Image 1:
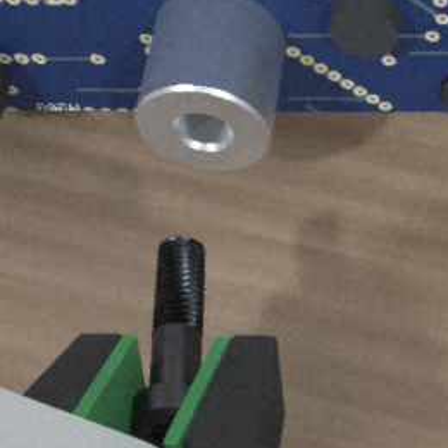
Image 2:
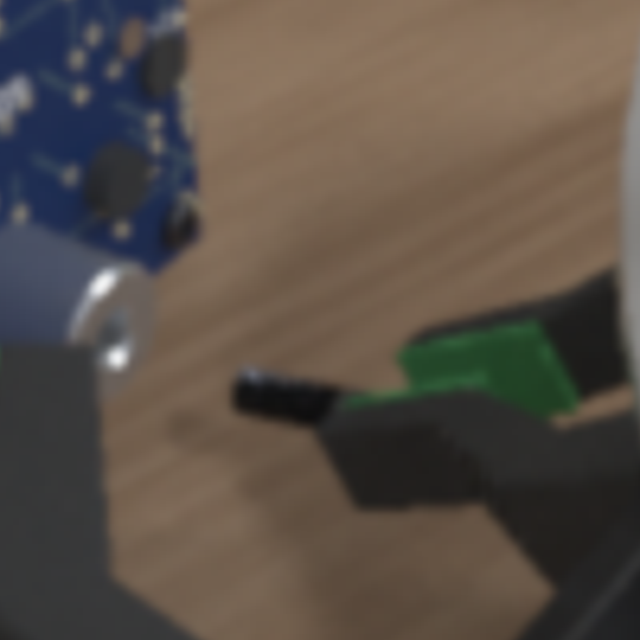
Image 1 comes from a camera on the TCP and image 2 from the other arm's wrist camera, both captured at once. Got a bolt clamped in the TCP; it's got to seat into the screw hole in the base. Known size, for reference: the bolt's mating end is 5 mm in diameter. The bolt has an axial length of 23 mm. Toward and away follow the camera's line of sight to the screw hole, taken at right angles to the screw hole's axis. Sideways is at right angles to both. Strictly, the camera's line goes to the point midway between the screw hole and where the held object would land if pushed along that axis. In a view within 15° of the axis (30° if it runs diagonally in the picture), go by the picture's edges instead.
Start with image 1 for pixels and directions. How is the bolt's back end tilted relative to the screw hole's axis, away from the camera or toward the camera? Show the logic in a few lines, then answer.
Leading end at (182, 249)
20 mm back along its center line: (173, 410)
If it were straight, that would be at (149, 421)
The difference has a component of 12.0 px toward the camera
At about 4.19 px/mm, that's 12.0 / 4.19 = 2.9 mm
Its back end leans asin(2.9 / 20) = 8° that way, so its leading end points away from the camera
=> Toward
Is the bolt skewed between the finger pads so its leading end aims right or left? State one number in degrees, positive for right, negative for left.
-8
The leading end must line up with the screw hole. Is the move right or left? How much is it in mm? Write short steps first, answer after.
Leading end at (182, 249), screw hole at (203, 132)
Gap along the axis ≈ 15.5 mm
Pushed straight in, it lands at (204, 133)
Its miss has a component of 1.1 px right
Scale that way ≈ 9.36 px/mm
Offset = 1.1 / 9.36 = 0.1 mm
=> Left, 0.1 mm
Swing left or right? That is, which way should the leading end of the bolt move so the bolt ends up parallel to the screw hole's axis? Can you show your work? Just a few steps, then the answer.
Leading end at (182, 249)
20 mm back along its center line: (173, 410)
If it were straight, that would be at (149, 421)
The difference has a component of 21.6 px right
At about 10.82 px/mm, that's 21.6 / 10.82 = 2.0 mm
Its back end leans asin(2.0 / 20) = 6° that way, so its leading end points left
=> Right
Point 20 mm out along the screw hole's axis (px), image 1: (174, 284)
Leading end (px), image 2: (241, 390)
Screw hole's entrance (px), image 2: (115, 337)
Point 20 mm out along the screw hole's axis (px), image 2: (278, 404)
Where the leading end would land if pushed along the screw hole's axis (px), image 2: (115, 338)
